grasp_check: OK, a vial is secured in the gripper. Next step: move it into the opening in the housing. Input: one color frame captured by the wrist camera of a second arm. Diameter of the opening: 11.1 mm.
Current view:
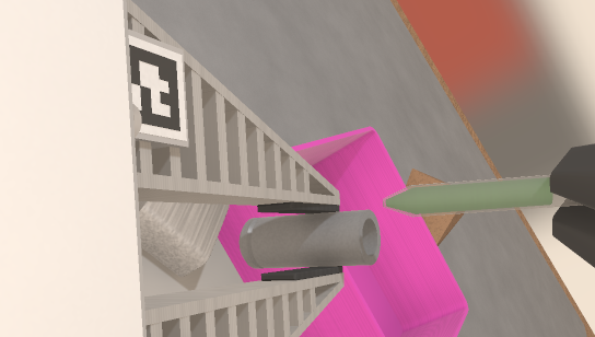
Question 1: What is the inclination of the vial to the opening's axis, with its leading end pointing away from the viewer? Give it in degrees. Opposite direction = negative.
-17
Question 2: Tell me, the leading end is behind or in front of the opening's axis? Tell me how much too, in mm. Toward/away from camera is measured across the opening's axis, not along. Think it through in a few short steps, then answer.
Leading end at [382, 203], opening at [370, 237]
Gap along the axis ≈ 9.0 mm
Pushed straight in, it lands at [351, 205]
Its miss has a component of 16.5 px toward the viewer
Scale that way ≈ 1.45 px/mm
Offset = 16.5 / 1.45 = 11.4 mm
Answer: In front, 11.4 mm
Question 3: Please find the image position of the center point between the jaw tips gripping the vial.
[560, 192]
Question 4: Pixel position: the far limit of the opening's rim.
[377, 236]
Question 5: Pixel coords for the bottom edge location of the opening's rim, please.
[371, 256]
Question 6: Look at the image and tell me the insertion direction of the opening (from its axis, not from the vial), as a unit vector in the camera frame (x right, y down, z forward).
[-0.92, 0.04, 0.38]
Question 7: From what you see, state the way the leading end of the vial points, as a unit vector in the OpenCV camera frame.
[-0.99, 0.07, 0.08]
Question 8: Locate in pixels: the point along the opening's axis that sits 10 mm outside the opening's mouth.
[402, 235]
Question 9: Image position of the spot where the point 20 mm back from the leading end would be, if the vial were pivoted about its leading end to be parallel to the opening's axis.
[458, 197]
